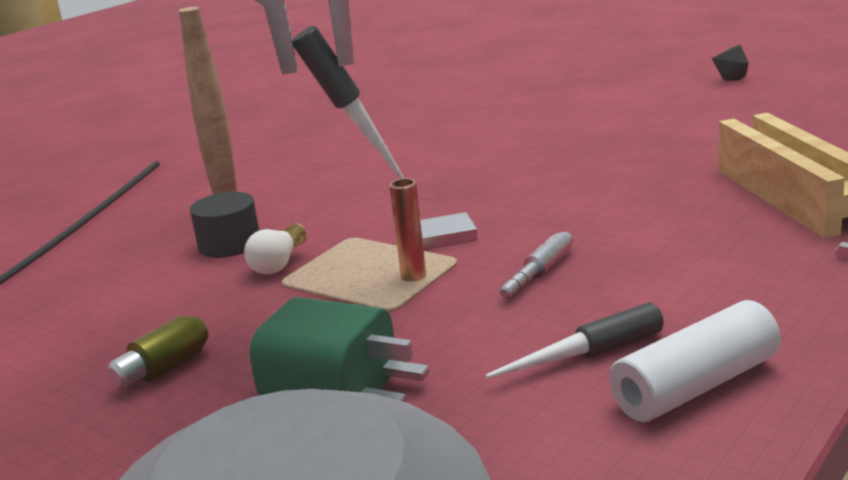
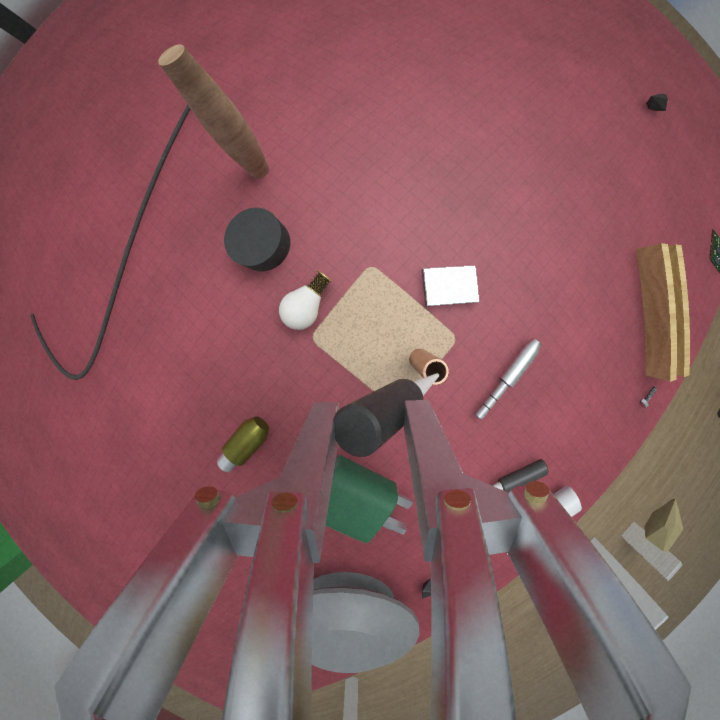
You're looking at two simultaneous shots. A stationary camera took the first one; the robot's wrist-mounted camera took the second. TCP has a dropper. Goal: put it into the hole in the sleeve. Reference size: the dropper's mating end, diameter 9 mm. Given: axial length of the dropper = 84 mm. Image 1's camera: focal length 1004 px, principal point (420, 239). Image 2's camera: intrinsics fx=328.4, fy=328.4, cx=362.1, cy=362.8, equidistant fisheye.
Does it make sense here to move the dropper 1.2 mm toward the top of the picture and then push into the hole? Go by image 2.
Not yet. Swing the dropper's back end 26° right, pivoting on its tip. Then make that move, and push it straight in.
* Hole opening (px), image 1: (402, 182)
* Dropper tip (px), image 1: (402, 178)
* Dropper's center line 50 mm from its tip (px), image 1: (344, 94)
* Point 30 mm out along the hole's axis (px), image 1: (395, 124)
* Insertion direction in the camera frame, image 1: [0.10, 0.91, 0.41]
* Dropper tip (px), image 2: (437, 375)
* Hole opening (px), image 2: (436, 371)
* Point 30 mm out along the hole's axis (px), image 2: (451, 384)
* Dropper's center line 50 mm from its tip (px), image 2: (401, 400)
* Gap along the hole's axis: 2.8 mm
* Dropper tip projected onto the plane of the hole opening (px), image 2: (436, 374)
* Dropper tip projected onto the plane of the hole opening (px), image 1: (402, 183)
